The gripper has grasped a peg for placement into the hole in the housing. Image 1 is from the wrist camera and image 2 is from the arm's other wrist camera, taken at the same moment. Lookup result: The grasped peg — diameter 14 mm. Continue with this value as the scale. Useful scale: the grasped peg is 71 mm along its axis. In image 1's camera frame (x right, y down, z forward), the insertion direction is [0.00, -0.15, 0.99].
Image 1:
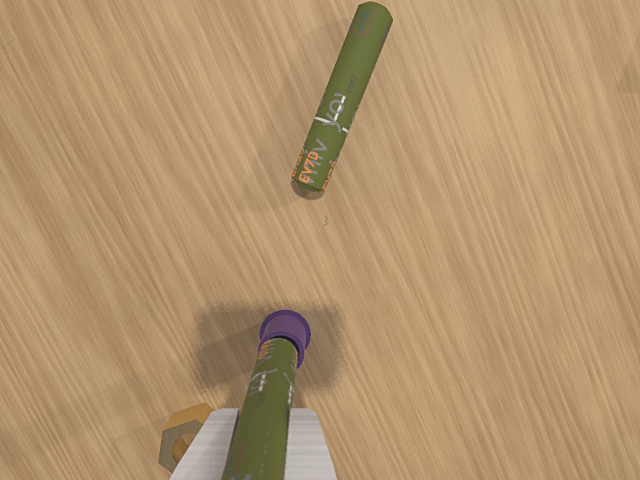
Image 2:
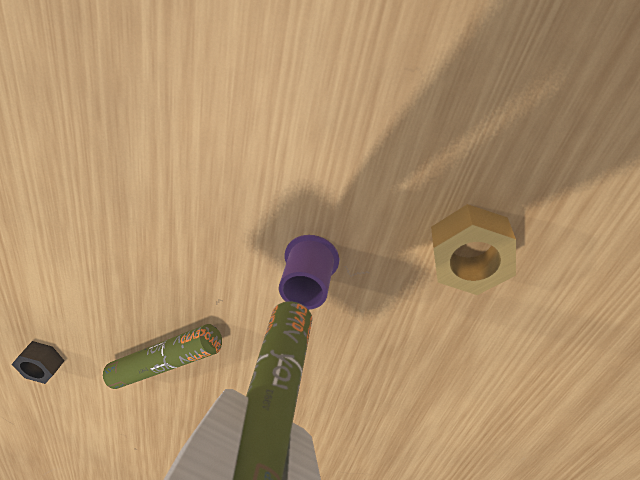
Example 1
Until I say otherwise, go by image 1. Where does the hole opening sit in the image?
x=281, y=353
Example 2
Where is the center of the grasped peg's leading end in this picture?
x=278, y=353
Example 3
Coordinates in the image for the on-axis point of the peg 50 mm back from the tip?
x=260, y=445
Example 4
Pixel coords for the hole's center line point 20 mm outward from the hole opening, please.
x=275, y=377
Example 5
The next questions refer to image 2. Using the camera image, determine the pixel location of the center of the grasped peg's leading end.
x=293, y=313
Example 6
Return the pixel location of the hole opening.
x=302, y=291
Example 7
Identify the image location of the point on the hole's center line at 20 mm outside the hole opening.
x=291, y=332
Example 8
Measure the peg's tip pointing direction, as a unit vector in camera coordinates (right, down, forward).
[0.12, -0.53, 0.84]
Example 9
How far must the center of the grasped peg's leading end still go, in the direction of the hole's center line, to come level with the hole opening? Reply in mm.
8.5 mm
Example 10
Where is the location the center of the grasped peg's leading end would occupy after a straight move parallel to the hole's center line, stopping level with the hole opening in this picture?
x=297, y=297
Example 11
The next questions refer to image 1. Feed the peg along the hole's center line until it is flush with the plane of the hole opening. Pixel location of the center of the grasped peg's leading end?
x=280, y=344
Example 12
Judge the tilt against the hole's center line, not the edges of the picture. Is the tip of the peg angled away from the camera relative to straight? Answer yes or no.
no
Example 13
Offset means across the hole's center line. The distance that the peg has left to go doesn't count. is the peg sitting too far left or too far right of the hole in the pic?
too far left
